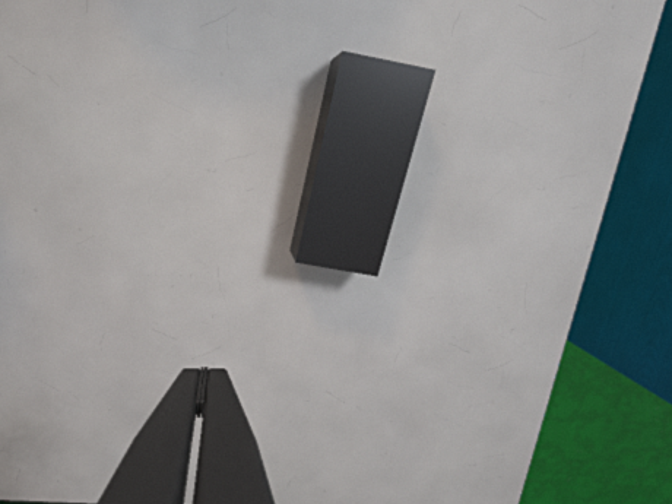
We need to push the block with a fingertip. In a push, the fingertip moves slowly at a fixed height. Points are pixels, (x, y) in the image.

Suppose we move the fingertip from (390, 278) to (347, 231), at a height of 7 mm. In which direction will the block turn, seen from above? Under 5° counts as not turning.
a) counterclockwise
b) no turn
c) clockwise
c
